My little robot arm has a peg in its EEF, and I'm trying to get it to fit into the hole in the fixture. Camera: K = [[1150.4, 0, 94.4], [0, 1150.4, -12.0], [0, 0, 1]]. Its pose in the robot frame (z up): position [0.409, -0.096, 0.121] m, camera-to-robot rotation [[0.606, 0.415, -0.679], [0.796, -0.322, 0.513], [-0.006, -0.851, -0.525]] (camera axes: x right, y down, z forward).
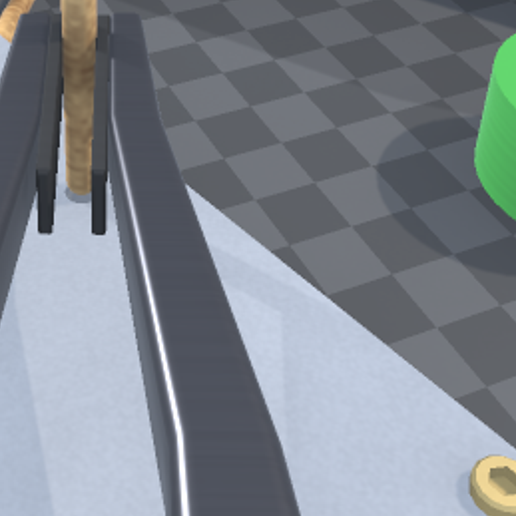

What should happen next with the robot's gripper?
It's lined up and straight, so push it straight in.
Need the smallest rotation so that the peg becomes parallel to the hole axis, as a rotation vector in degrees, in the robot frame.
[0, 0, 0]
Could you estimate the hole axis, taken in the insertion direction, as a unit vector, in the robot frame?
[0.00, 0.00, -1.00]
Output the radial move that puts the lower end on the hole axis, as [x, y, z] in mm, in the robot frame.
[0.0, 0.0, 0.0]
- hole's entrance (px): [82, 191]
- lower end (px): [82, 190]
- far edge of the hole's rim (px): [82, 180]
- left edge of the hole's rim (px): [65, 191]
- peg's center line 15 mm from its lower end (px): [80, 102]
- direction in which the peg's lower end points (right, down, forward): [0.01, 0.85, 0.53]
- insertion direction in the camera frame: [0.01, 0.85, 0.53]
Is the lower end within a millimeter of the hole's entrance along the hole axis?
yes
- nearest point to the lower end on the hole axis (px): [82, 190]
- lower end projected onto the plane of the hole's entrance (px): [82, 191]
